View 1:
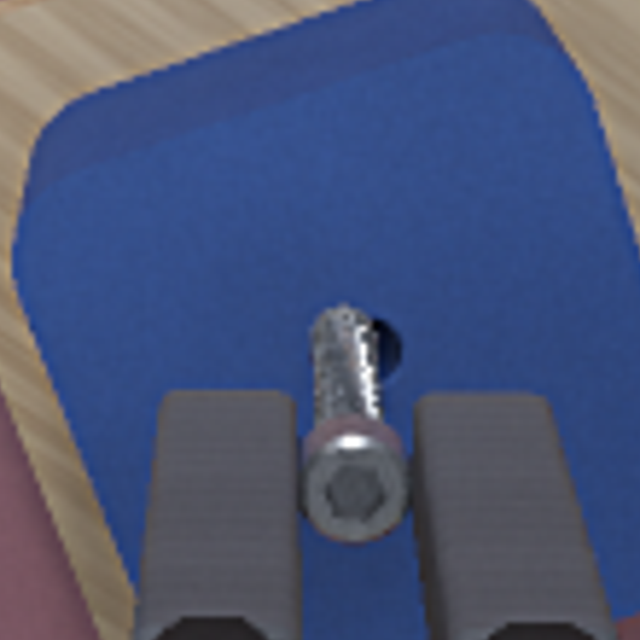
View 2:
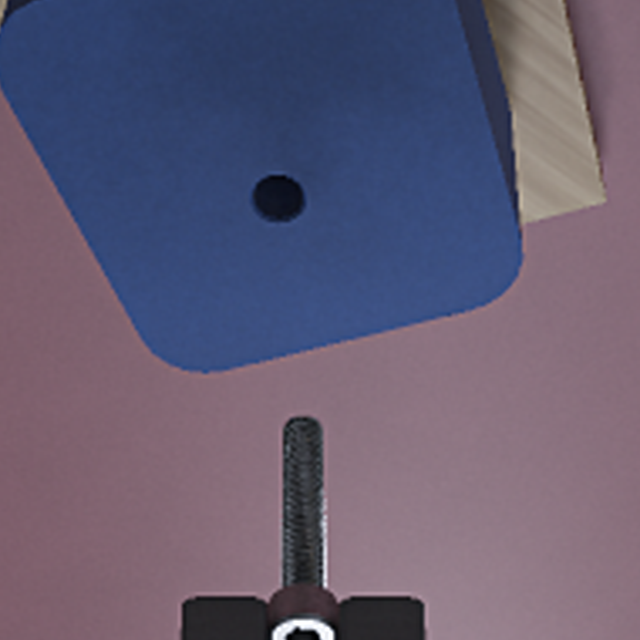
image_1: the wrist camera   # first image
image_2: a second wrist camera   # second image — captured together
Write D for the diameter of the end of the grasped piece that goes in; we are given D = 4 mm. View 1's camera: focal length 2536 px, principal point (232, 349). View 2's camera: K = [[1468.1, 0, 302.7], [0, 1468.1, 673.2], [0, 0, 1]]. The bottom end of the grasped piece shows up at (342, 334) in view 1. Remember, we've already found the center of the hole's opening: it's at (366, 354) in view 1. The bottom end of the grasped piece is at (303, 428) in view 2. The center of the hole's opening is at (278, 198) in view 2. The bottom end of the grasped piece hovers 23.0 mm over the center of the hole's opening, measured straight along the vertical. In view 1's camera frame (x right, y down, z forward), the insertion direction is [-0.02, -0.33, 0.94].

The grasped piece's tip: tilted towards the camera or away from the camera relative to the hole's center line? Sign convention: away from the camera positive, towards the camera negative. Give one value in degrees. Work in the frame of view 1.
0
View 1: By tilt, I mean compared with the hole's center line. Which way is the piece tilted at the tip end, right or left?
Right
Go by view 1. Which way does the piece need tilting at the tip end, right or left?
Left
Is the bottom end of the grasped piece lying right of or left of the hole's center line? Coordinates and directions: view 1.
left
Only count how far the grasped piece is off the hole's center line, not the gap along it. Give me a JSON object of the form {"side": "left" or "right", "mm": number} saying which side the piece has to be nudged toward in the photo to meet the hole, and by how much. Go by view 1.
{"side": "right", "mm": 1.3}
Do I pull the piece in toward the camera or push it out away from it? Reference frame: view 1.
Push it out away from the camera, 10.0 mm.
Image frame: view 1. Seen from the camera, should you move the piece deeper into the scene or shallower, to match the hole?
Deeper
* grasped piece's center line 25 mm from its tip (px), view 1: (354, 488)
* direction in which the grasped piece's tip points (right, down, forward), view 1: [0.01, -0.33, 0.94]
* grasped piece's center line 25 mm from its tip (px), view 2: (303, 632)
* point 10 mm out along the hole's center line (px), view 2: (273, 262)
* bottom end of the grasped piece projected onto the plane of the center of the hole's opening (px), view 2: (310, 275)
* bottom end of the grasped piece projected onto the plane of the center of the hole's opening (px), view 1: (322, 228)
